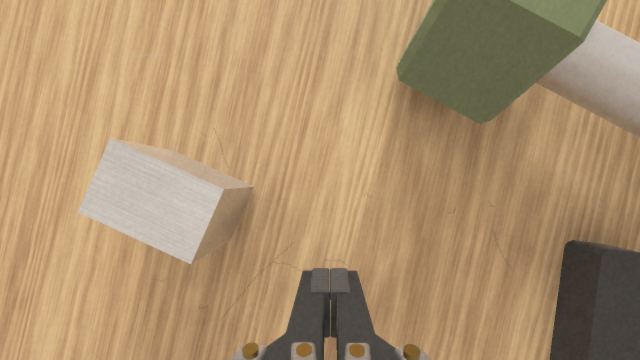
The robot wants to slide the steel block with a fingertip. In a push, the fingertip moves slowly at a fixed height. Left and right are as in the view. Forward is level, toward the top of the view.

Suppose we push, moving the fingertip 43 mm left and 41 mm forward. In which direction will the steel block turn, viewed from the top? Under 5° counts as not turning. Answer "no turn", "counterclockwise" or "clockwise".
counterclockwise

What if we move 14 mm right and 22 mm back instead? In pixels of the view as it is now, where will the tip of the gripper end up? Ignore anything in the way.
(360, 337)

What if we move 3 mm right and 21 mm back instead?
(336, 334)

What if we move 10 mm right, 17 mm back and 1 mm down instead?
(352, 326)
